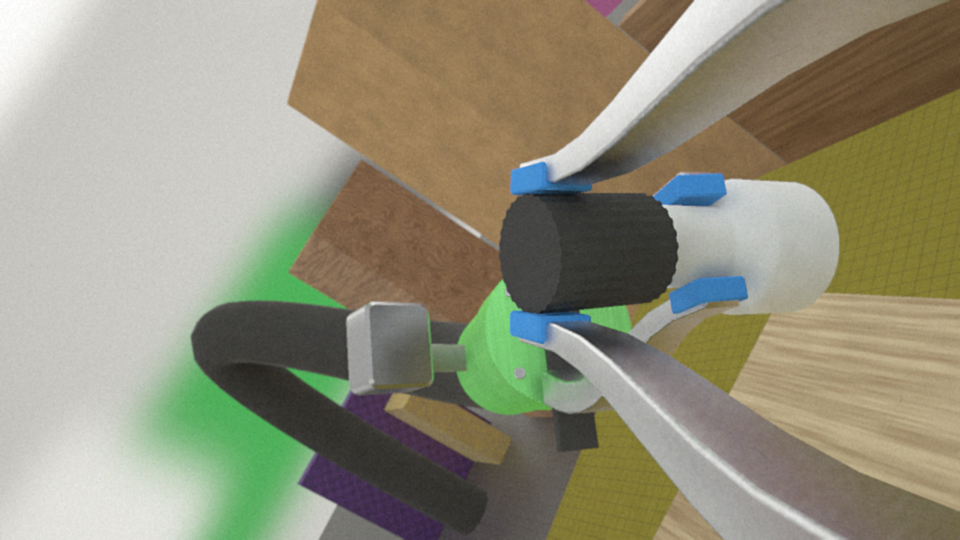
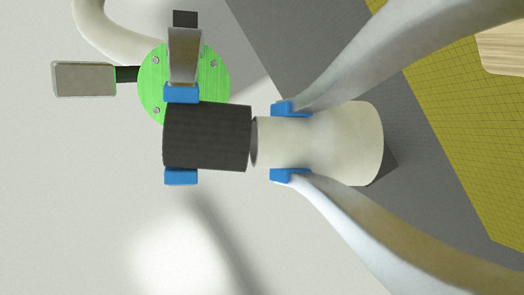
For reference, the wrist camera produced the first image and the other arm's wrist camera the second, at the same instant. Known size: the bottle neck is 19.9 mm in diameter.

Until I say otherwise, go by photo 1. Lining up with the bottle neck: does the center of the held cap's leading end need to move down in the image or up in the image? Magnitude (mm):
0 mm
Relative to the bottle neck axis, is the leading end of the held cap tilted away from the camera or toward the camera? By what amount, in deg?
5° away
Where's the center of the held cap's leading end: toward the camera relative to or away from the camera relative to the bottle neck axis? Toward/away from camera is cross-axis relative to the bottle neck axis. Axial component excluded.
Toward
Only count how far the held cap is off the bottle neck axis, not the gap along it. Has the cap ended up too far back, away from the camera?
No
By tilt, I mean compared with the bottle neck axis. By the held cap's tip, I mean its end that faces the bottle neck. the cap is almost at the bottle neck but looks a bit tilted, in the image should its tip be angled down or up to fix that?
its tip should be angled down.
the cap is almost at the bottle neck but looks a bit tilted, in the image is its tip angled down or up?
its tip is angled up.
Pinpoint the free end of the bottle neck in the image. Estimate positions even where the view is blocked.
(639, 246)
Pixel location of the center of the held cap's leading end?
(639, 248)
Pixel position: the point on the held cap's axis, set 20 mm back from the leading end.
(567, 252)
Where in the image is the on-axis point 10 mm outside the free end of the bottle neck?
(603, 246)
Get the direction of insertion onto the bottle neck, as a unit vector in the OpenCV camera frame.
[0.93, -0.01, 0.36]
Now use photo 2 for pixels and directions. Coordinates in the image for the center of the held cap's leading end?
(247, 139)
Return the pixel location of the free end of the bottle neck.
(253, 142)
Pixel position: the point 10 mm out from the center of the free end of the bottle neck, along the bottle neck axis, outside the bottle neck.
(227, 141)
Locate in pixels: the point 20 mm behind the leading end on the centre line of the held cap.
(195, 134)
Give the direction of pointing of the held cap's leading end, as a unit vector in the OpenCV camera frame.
[0.99, 0.08, 0.13]
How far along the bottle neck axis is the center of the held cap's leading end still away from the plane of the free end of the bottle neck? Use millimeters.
2 mm
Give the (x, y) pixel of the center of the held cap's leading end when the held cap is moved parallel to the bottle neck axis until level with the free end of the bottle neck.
(252, 139)
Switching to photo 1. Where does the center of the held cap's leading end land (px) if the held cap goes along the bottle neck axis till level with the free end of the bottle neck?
(646, 248)
